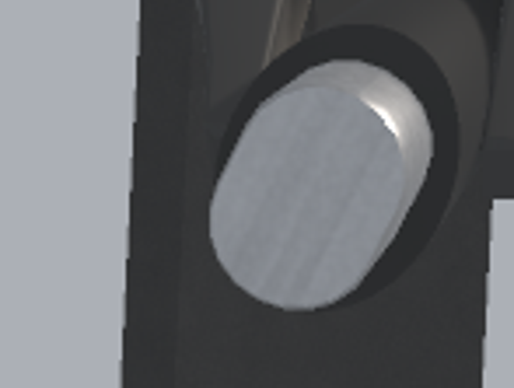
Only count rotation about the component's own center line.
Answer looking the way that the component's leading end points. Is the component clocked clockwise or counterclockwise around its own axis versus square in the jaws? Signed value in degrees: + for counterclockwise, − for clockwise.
26
